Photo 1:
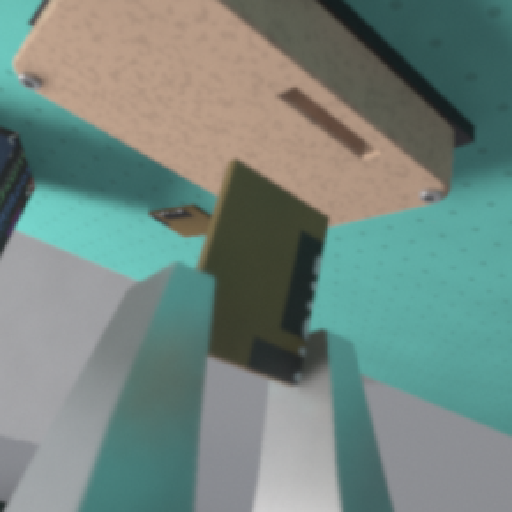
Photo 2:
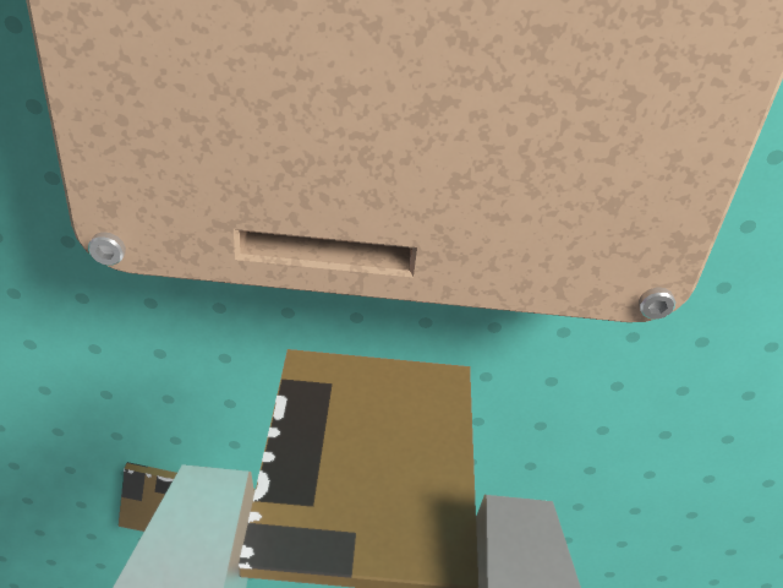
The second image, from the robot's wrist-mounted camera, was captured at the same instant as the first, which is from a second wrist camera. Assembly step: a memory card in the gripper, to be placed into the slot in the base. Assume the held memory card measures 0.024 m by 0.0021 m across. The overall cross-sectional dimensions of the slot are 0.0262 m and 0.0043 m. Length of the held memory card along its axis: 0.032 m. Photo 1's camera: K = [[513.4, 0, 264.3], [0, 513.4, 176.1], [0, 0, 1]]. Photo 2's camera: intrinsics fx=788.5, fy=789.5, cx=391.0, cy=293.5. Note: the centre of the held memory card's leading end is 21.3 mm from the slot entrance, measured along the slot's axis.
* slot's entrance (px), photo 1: x=331, y=126
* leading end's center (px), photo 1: x=282, y=189
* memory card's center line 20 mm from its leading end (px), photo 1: x=257, y=293
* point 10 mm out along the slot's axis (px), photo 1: x=323, y=165
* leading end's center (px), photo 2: x=378, y=362
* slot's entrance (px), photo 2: x=324, y=253
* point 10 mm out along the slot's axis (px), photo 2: x=316, y=294
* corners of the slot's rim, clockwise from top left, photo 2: x=238, y=233, x=412, y=250, x=409, y=273, x=239, y=256
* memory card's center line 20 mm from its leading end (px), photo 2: x=367, y=485
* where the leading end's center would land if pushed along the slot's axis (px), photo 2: x=387, y=266
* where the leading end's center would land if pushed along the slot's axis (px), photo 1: x=304, y=100
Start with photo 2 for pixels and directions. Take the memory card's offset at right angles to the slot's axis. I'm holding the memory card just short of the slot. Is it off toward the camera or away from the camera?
It's off away from the camera.
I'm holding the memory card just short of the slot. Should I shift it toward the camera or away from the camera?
I should shift it toward the camera.
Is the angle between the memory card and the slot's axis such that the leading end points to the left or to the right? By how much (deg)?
0.0°
